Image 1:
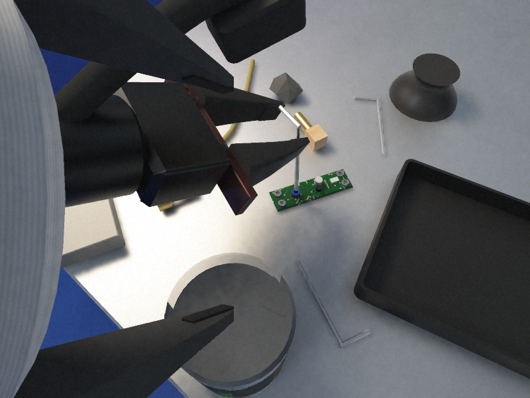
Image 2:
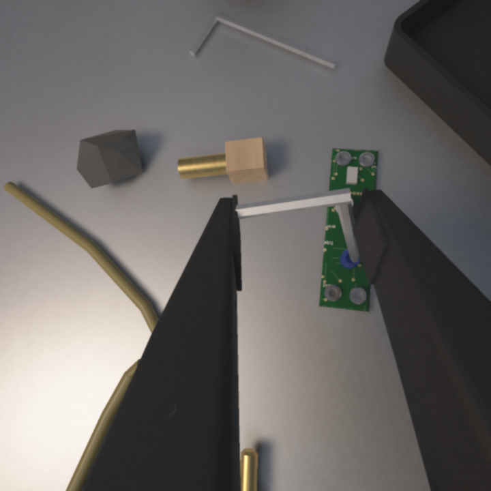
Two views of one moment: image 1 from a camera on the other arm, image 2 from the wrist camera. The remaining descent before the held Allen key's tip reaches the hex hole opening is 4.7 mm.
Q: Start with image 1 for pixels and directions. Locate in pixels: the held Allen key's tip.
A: x=296, y=189
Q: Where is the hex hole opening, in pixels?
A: x=296, y=191
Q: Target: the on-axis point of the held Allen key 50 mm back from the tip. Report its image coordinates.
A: x=297, y=141
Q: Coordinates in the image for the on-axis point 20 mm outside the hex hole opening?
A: x=298, y=177
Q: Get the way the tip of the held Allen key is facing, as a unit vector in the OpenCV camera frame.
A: [0.04, 0.63, 0.78]
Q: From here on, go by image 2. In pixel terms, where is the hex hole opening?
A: x=350, y=258
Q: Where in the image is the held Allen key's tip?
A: x=354, y=258
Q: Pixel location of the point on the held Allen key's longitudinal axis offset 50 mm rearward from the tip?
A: x=346, y=217
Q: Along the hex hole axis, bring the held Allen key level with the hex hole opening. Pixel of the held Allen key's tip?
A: x=353, y=260
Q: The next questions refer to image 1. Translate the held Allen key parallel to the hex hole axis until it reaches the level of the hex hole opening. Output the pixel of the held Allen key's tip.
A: x=295, y=192
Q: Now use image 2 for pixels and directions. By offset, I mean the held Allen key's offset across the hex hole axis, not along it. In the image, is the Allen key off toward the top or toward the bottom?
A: Bottom
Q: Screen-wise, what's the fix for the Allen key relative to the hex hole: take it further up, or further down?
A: Take it further up on the screen.
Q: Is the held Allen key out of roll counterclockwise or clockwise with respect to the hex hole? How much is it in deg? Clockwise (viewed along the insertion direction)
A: Can't tell exactly from this view: somewhere between 8° clockwise and 20° counterclockwise. I'd look again from closer, or from another side.
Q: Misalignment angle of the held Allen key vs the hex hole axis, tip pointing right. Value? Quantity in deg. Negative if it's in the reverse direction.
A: 9
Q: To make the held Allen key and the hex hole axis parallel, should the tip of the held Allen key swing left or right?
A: Left
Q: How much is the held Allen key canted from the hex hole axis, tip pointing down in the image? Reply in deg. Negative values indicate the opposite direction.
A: 1
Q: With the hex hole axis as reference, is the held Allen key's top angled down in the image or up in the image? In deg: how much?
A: Up, 1°
